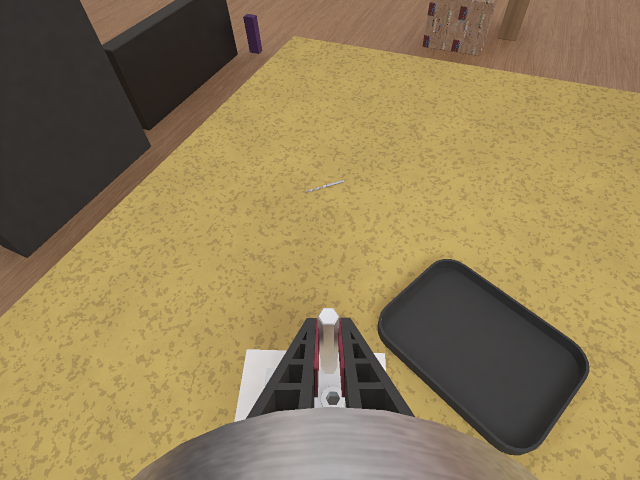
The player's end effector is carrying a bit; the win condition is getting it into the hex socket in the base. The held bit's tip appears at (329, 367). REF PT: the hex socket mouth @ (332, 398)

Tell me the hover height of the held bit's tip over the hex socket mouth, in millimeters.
52.5

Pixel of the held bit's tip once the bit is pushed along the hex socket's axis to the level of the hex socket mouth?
(331, 398)

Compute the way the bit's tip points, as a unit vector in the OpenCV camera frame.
[0.02, 0.61, 0.79]

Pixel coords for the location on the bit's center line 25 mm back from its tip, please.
(328, 346)

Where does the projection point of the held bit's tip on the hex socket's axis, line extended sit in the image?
(331, 367)

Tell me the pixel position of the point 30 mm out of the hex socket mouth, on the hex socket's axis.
(331, 382)

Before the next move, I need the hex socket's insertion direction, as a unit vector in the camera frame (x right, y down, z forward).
[0.04, 0.61, 0.79]

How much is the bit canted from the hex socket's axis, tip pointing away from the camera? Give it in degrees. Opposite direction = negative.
0

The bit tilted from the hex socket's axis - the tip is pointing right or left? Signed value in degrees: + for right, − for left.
-1
